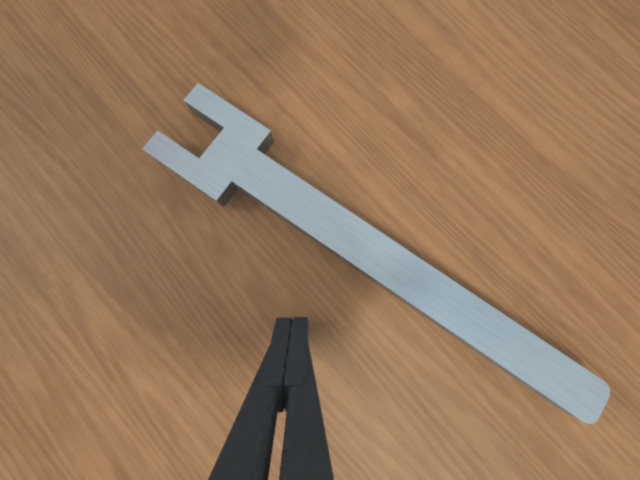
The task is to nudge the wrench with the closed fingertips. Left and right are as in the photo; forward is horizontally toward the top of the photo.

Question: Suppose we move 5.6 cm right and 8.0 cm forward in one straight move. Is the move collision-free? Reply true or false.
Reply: false

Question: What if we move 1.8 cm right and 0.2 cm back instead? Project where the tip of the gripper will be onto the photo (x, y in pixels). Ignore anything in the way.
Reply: (337, 333)

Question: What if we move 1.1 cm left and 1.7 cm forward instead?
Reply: (266, 285)
